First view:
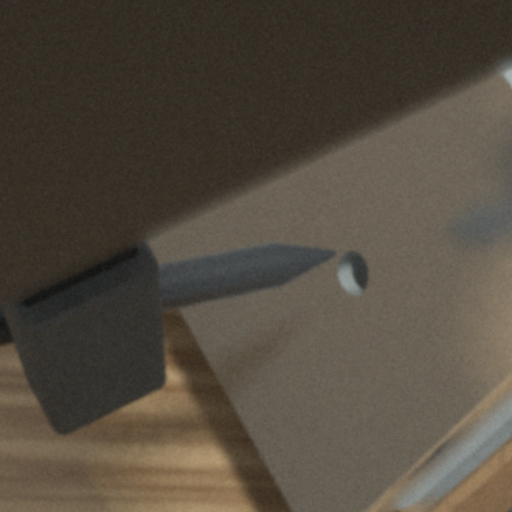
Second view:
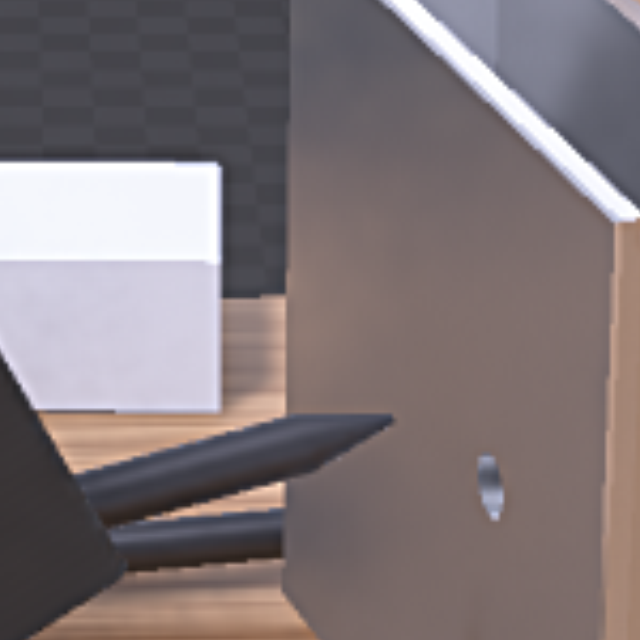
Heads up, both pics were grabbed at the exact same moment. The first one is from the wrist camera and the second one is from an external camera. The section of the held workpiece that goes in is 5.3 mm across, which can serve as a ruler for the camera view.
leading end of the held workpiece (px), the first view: [334, 253]
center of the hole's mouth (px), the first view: [353, 273]
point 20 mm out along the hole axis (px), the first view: [232, 297]
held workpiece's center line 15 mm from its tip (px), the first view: [223, 275]
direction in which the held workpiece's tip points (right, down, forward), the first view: [0.90, -0.23, 0.38]
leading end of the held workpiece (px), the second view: [392, 419]
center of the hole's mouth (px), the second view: [490, 485]
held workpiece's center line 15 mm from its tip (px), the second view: [224, 465]
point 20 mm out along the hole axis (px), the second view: [273, 517]
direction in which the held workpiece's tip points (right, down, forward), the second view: [0.94, -0.26, 0.22]
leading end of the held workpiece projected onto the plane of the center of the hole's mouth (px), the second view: [500, 403]
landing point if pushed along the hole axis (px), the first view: [393, 242]

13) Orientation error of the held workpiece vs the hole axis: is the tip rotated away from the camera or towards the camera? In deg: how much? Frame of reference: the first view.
12 deg towards

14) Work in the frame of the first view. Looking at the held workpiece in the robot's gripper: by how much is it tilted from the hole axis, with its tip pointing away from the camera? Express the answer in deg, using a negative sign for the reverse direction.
-12

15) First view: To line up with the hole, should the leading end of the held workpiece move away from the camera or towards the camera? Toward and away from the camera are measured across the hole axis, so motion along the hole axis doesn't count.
away

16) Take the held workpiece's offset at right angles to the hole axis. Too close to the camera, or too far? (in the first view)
Too close.
